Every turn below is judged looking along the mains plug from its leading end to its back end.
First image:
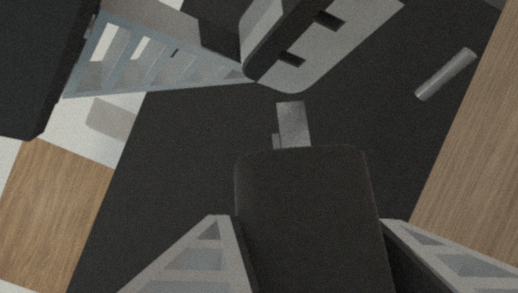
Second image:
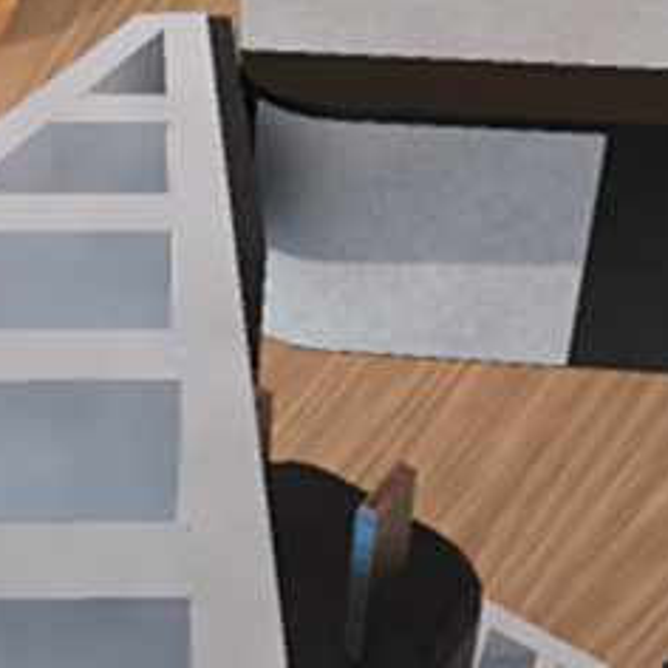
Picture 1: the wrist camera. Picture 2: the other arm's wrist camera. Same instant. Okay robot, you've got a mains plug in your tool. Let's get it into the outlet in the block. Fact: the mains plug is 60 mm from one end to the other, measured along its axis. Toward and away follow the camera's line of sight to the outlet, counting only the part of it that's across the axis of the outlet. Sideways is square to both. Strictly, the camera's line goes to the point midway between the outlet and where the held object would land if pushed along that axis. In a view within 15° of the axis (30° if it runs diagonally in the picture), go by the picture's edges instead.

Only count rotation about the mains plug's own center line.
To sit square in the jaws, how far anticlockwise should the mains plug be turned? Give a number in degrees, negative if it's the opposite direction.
10
